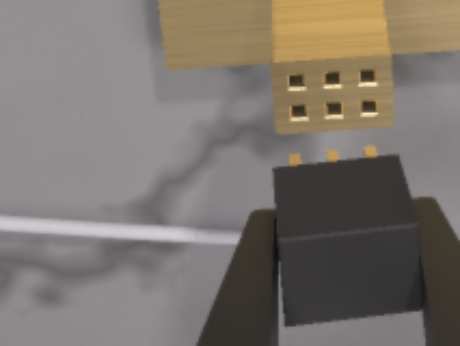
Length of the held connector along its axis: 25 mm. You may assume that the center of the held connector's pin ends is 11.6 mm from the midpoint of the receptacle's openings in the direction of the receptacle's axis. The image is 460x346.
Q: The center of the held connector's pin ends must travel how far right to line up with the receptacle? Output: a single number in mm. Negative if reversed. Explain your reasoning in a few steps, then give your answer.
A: Tip at (333, 172), receptacle at (333, 95)
Gap along the axis ≈ 11.6 mm
Pushed straight in, it lands at (330, 121)
Its miss has a component of 3.8 px left
Scale that way ≈ 6.95 px/mm
Offset = 3.8 / 6.95 = 0.5 mm
So: 0.5
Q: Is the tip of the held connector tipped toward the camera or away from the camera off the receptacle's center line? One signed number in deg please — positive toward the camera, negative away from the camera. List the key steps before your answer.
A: Tip at (333, 172)
20 mm back along its center line: (348, 254)
If it were straight, that would be at (339, 279)
The difference has a component of 22.6 px toward the camera
At about 6.74 px/mm, that's 22.6 / 6.74 = 3.4 mm
Its back end leans asin(3.4 / 20) = 10° that way, so its tip points away from the camera
So: -10
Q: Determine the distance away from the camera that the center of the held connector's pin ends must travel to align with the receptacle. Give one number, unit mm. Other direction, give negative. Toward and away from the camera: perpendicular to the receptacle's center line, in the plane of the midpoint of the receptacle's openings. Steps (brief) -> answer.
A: Tip at (333, 172), receptacle at (333, 95)
Gap along the axis ≈ 11.6 mm
Pushed straight in, it lands at (330, 121)
Its miss has a component of 26.4 px away from the camera
Scale that way ≈ 5.89 px/mm
Offset = 26.4 / 5.89 = 4.5 mm
So: -4.5
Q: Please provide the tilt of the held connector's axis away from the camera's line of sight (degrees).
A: 28°
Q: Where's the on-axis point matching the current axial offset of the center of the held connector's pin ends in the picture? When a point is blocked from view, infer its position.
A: (336, 144)
